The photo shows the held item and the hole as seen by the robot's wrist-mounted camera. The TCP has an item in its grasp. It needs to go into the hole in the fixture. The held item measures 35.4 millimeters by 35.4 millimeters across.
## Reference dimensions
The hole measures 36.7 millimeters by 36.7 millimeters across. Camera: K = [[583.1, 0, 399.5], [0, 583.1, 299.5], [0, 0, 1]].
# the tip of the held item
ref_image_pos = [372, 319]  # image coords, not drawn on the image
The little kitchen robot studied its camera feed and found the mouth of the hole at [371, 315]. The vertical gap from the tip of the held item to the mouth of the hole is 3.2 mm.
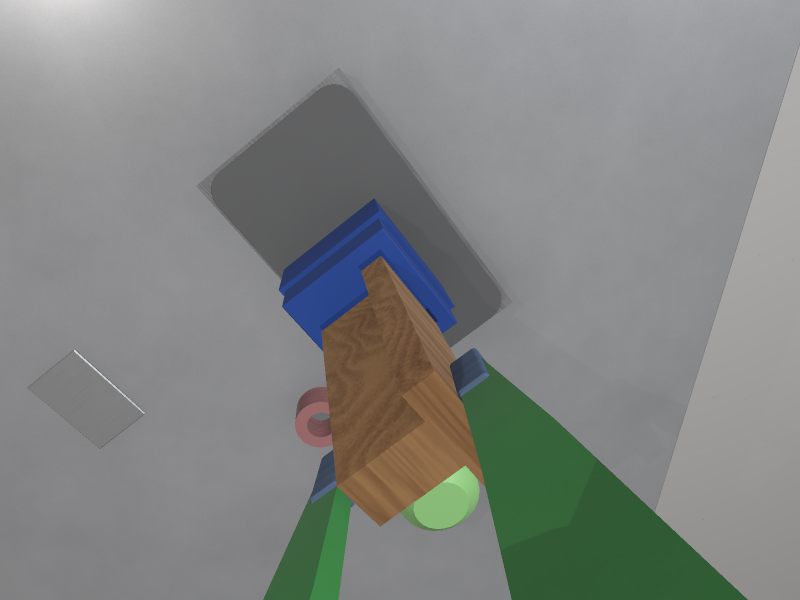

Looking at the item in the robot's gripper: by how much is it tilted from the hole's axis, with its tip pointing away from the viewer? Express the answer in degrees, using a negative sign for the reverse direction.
-2.9
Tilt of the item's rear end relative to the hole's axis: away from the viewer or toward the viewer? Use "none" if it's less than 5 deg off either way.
none
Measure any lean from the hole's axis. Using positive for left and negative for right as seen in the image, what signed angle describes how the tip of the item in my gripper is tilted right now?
2.7°
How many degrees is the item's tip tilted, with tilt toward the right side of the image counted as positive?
-2.7°
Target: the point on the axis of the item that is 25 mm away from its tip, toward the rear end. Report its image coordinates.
[381, 348]
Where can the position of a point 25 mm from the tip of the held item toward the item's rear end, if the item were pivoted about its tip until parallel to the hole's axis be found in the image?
[377, 345]
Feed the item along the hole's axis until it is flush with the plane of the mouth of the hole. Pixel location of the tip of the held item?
[371, 316]
